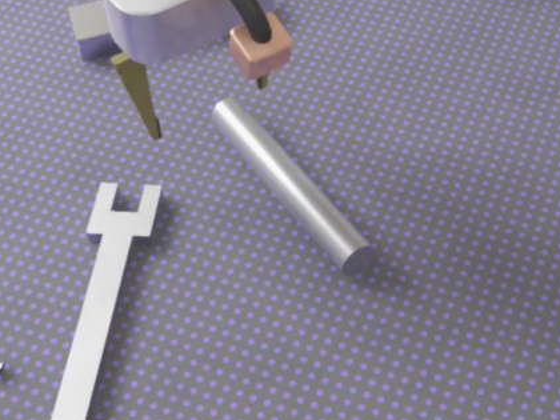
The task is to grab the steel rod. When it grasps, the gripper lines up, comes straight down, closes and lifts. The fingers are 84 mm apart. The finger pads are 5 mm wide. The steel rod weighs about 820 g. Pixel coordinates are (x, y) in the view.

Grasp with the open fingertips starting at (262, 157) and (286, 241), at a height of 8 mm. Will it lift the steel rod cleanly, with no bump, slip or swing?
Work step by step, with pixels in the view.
Way in: a finger hits the steel rod at (260, 140).
Answer: No
